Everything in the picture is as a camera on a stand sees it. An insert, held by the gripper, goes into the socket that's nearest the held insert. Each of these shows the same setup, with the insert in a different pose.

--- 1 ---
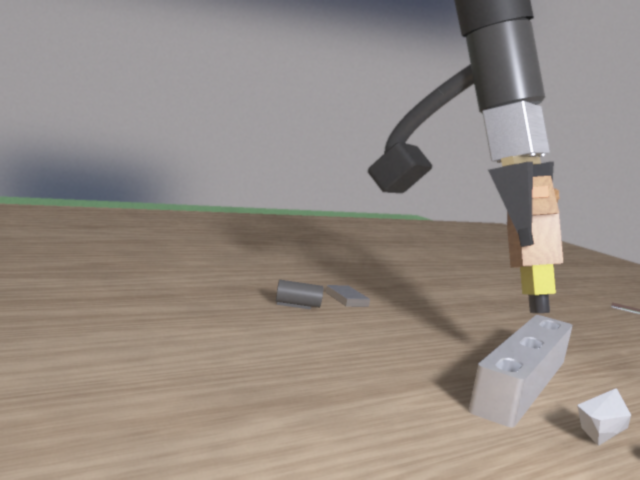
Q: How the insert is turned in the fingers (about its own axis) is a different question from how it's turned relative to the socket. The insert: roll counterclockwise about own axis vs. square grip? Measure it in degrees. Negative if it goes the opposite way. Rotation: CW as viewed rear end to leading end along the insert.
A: 25.5
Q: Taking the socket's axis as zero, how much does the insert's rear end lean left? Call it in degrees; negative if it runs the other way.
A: 17.3
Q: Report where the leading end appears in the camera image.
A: (539, 312)
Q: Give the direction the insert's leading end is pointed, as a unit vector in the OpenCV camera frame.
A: [0.07, 1.00, -0.07]

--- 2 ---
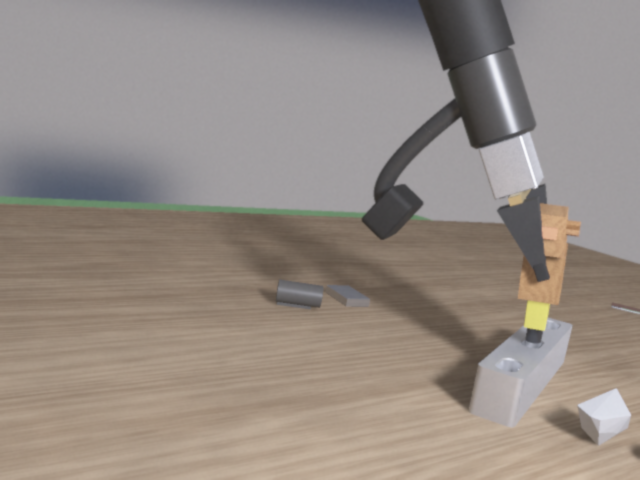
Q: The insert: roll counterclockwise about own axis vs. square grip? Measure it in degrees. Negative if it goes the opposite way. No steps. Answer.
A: 0.0
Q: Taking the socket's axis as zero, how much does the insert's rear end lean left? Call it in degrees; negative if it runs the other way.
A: 4.5
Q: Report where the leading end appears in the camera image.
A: (533, 338)
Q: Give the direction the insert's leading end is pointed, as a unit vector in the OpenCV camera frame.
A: [-0.07, 0.97, 0.23]

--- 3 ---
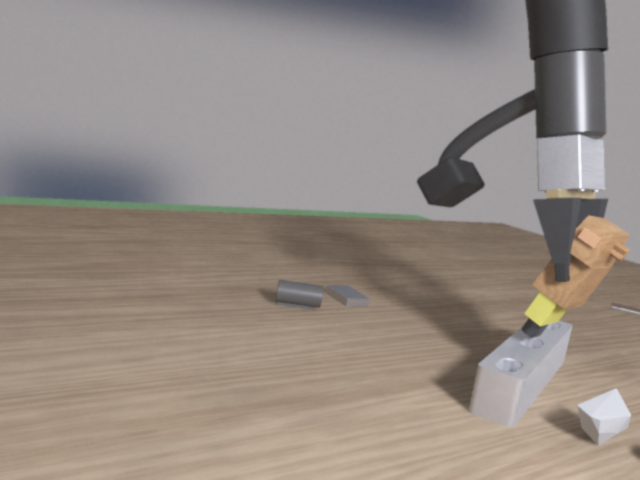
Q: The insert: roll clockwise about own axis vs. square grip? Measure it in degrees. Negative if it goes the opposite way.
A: 0.5
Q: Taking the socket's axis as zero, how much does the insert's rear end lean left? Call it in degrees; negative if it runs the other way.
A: -21.7
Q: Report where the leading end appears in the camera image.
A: (530, 332)
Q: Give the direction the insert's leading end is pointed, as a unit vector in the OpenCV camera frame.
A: [-0.49, 0.82, 0.31]

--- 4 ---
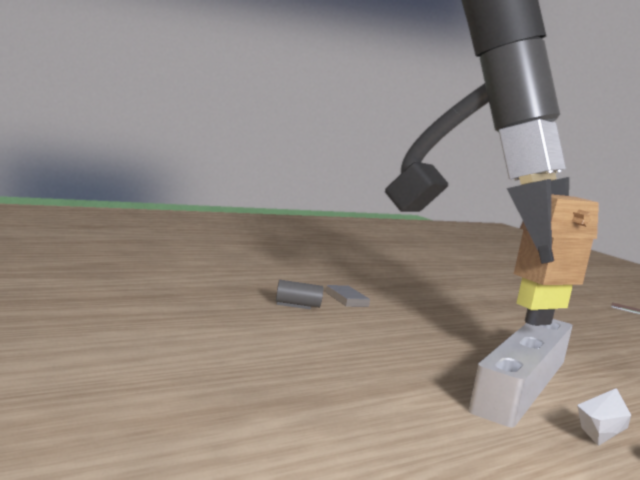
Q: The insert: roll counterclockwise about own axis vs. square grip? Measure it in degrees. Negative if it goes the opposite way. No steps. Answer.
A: -27.0
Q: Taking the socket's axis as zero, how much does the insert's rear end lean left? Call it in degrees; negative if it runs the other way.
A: 0.0
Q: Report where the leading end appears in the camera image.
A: (538, 323)
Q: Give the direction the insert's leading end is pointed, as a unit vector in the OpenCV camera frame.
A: [-0.16, 0.97, 0.19]

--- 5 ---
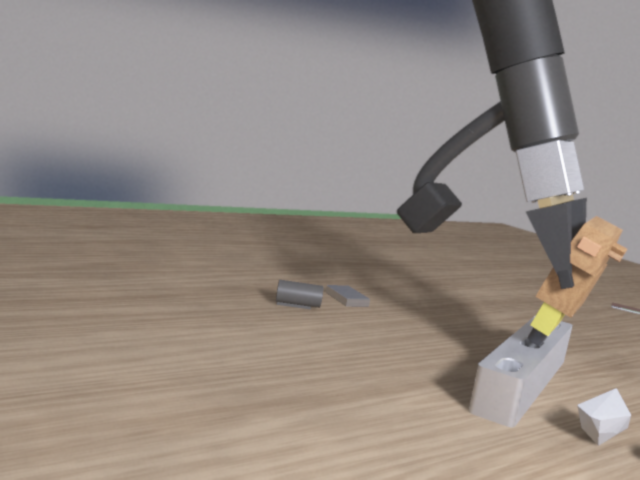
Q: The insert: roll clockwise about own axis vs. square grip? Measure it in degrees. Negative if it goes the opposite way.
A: -0.4
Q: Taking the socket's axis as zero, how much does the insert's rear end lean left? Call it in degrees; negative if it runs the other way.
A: -16.4
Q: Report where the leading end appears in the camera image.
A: (536, 338)
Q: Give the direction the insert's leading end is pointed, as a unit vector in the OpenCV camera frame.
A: [-0.39, 0.85, 0.35]
